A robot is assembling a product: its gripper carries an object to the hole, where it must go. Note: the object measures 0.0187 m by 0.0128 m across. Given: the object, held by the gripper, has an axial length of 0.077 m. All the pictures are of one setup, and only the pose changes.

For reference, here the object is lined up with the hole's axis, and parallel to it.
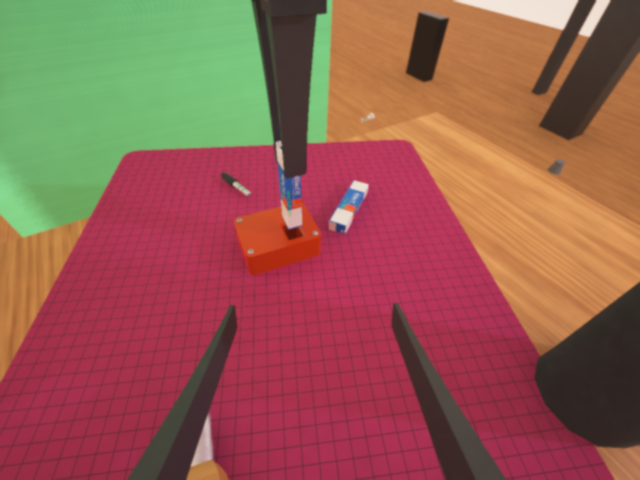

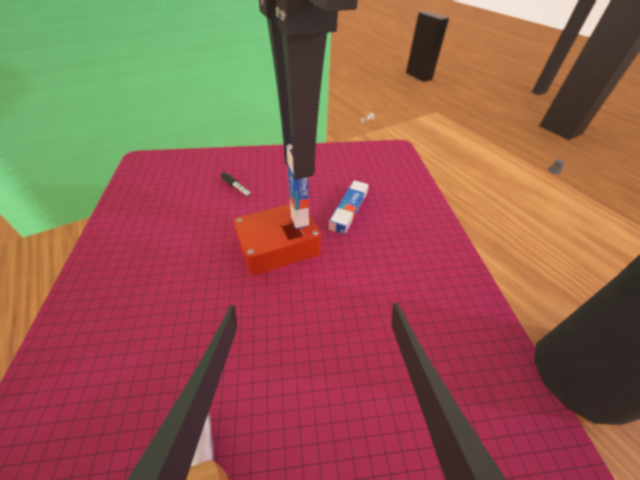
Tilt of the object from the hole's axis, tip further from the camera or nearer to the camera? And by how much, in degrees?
nearer, 2°
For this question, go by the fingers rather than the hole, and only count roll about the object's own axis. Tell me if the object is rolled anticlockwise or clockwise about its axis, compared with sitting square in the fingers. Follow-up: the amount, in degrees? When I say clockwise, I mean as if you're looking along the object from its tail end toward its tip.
clockwise, 5°
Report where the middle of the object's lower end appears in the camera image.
(299, 221)
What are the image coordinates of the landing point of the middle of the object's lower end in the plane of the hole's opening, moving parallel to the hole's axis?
(299, 221)

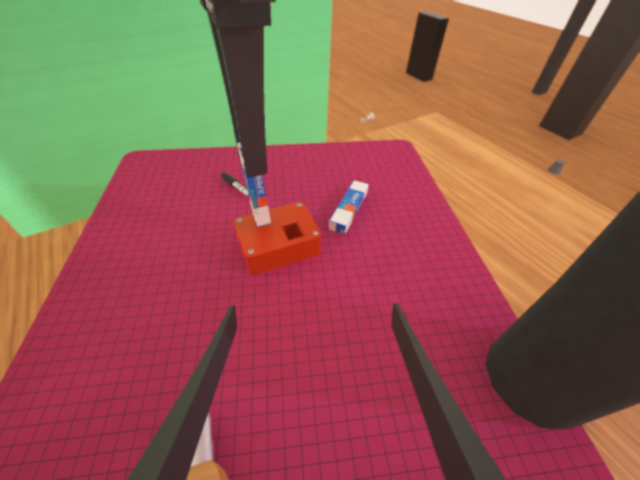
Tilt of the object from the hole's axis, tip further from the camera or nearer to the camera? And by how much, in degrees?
nearer, 1°
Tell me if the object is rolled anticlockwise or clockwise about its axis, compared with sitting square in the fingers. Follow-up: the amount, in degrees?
clockwise, 2°
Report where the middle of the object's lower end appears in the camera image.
(262, 219)
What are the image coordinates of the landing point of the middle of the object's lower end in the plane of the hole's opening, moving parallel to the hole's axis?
(262, 222)
